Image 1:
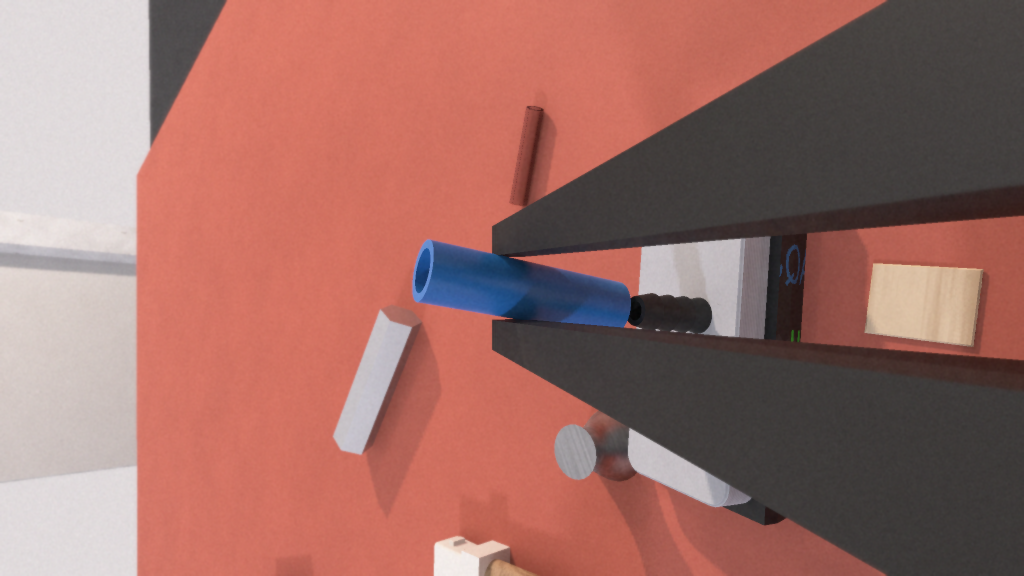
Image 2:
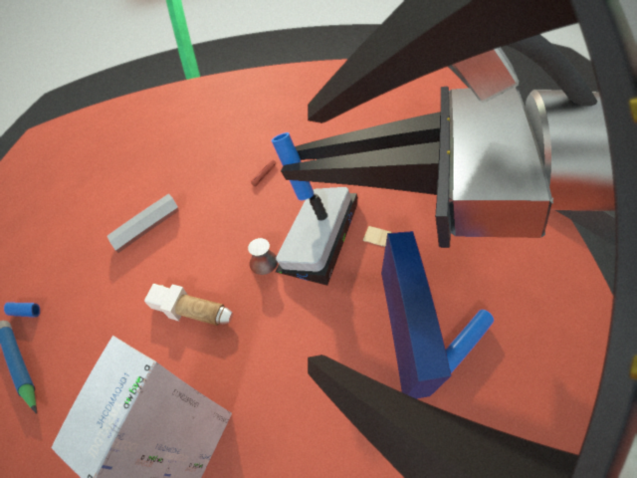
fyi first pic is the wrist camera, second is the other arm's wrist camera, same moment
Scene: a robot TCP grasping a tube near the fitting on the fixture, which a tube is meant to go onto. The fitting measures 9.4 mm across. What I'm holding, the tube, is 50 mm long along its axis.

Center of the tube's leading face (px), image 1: (614, 308)
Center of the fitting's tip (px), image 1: (635, 310)
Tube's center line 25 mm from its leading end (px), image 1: (526, 291)
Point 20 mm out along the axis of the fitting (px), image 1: (565, 305)
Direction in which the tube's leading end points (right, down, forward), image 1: [0.89, 0.18, 0.42]
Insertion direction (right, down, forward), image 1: [0.89, 0.08, 0.46]
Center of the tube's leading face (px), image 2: (305, 195)
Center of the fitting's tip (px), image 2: (313, 196)
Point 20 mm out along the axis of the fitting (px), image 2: (303, 176)
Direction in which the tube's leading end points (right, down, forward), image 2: [0.34, 0.74, 0.58]
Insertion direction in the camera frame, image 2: [0.34, 0.67, 0.66]
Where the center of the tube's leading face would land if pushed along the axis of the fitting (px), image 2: (306, 197)
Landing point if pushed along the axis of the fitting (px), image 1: (620, 309)
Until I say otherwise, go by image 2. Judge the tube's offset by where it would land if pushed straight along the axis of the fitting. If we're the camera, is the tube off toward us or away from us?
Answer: away from us
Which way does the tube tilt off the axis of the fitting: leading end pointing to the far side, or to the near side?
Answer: Near side
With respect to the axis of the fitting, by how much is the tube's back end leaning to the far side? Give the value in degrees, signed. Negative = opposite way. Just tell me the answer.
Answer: 5.8
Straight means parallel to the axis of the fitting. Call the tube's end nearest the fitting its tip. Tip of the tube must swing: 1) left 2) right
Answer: 2
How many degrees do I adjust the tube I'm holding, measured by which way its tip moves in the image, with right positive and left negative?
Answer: 1.8°
